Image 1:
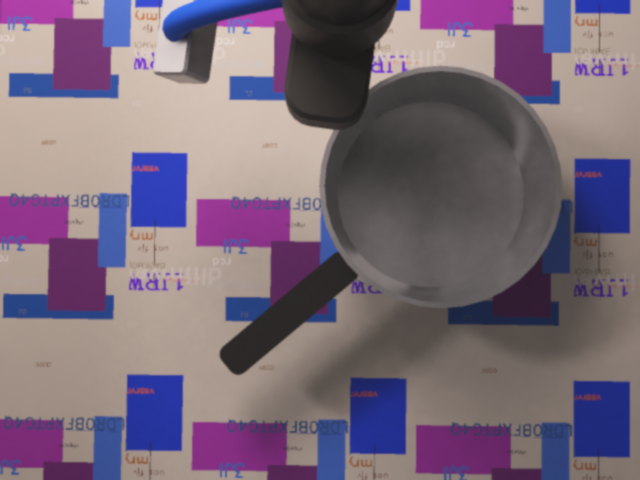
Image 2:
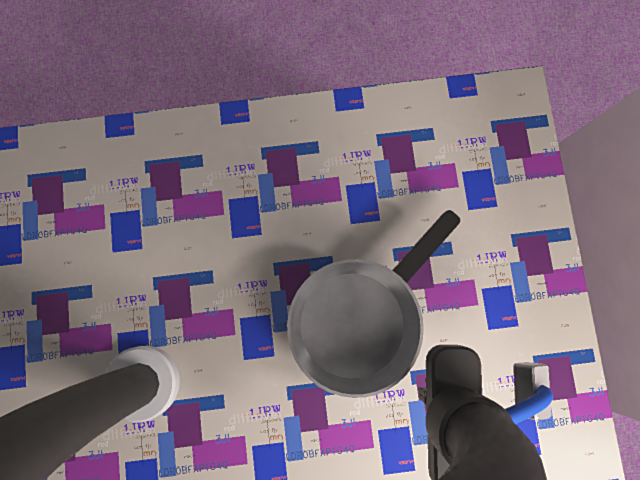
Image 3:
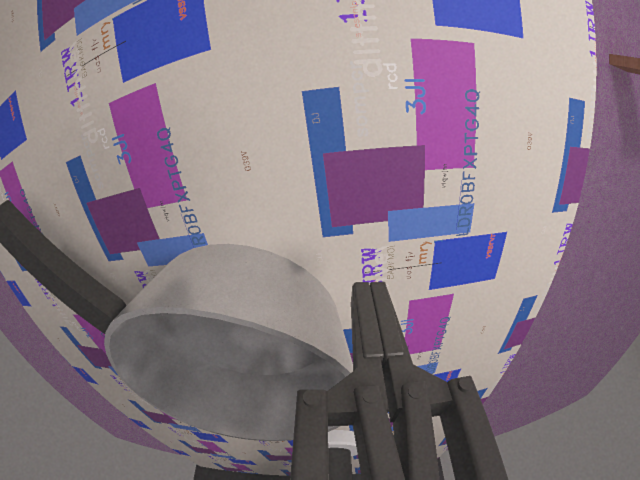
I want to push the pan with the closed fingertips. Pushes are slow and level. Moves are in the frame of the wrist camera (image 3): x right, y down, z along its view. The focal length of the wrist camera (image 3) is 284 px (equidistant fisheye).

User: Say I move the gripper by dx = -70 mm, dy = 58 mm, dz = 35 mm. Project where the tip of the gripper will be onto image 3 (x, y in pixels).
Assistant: [230, 377]

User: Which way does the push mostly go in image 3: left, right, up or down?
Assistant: left

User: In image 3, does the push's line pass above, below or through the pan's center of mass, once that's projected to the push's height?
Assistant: Through it

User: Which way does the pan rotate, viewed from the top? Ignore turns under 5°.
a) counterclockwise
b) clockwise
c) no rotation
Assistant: c
